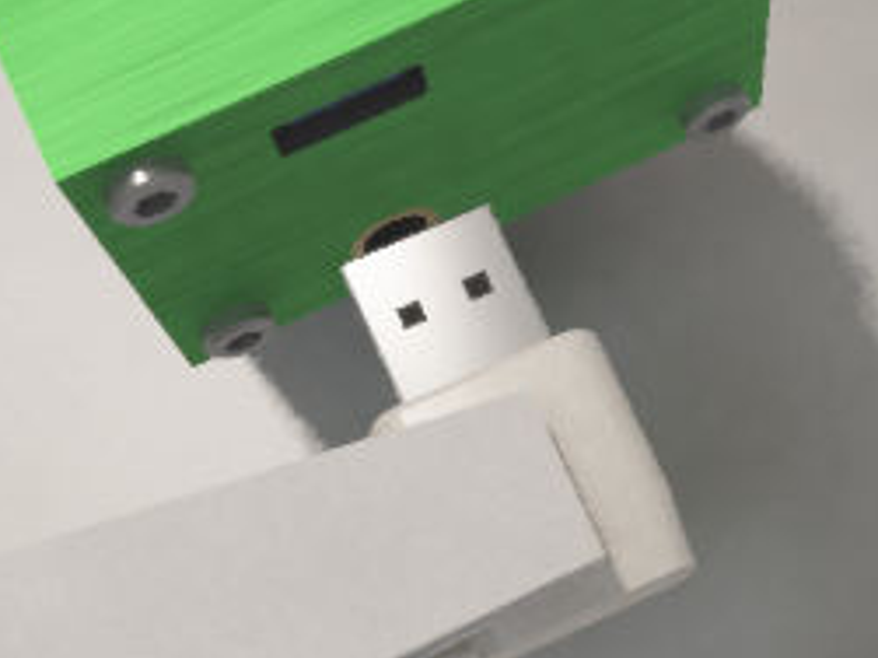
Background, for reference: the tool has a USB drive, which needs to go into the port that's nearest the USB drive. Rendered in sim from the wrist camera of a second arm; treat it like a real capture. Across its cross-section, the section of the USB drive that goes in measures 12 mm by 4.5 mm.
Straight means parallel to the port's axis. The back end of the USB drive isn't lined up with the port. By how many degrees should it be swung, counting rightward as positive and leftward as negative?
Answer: +1.6°
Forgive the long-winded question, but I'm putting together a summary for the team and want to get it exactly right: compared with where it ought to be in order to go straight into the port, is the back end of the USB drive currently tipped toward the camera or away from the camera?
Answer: Away
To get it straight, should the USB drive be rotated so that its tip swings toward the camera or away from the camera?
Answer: Away from the camera
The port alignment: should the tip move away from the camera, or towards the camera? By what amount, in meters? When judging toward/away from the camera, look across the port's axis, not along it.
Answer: away, 0.001 m
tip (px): (416,242)
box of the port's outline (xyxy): [268, 62, 429, 159]
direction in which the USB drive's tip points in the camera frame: [-0.43, -0.89, 0.18]
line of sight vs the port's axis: 62.9°
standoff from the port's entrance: 0.013 m
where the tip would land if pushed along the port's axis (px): (348,106)
